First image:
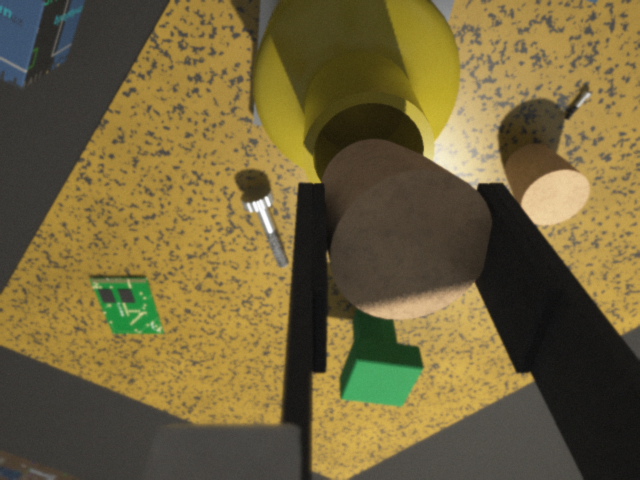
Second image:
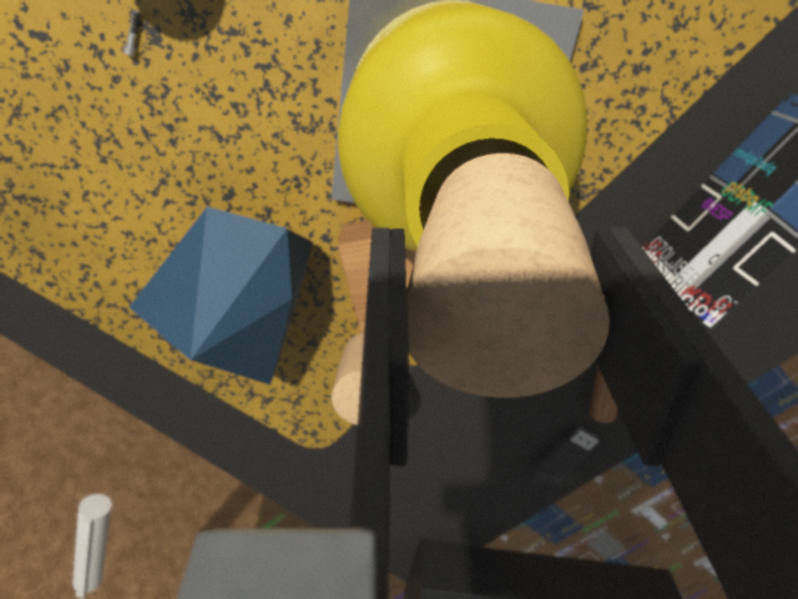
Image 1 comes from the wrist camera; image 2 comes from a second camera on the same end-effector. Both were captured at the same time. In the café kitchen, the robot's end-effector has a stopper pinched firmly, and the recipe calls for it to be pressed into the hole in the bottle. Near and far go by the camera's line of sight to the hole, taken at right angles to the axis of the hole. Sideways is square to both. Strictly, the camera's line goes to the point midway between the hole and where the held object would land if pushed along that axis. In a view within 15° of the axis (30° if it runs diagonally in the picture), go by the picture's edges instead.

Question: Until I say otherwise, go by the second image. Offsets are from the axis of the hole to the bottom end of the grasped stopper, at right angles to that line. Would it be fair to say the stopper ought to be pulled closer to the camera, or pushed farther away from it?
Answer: pushed

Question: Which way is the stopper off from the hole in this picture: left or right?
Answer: right

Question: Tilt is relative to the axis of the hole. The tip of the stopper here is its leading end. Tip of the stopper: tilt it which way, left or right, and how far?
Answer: 12° to the left

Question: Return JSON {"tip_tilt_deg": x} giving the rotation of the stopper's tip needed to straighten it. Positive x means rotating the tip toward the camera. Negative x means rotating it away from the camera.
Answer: {"tip_tilt_deg": -7}

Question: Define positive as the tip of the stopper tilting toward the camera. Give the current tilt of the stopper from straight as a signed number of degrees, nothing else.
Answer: 7

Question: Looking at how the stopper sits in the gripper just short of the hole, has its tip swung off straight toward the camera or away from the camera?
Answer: Its tip has swung 7° toward the camera.
